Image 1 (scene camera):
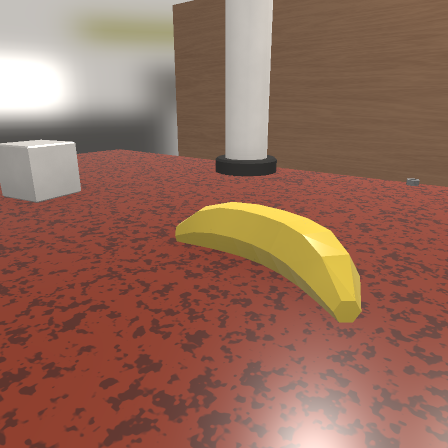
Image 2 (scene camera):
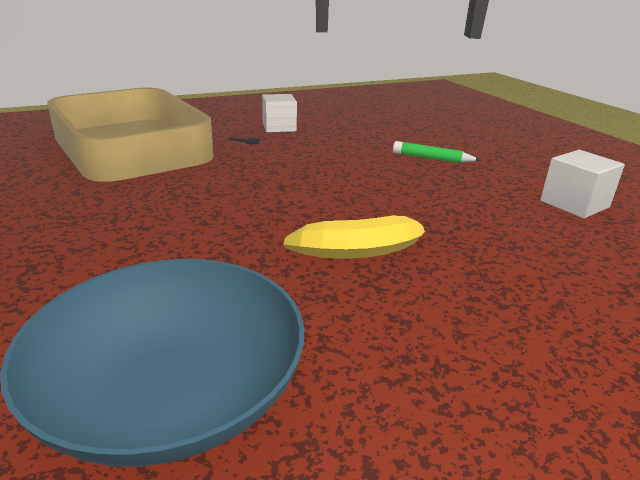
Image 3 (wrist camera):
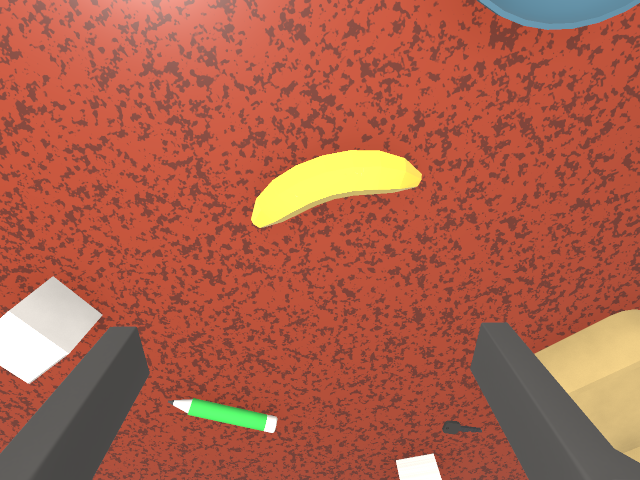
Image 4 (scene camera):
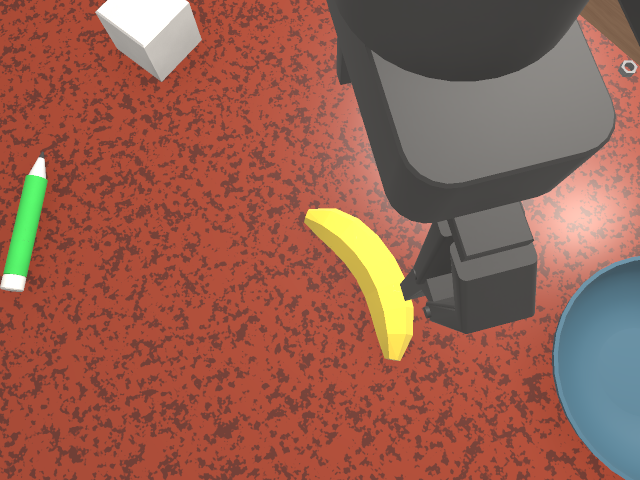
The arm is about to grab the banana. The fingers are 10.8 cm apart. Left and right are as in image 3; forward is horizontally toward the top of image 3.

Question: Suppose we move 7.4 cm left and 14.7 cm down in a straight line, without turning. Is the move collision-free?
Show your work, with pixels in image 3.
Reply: Path of the gripper's tip: (310, 349) to (206, 202)
Height above the table: 19.5 cm to 4.8 cm
Nothing is in the way.
Answer: Yes
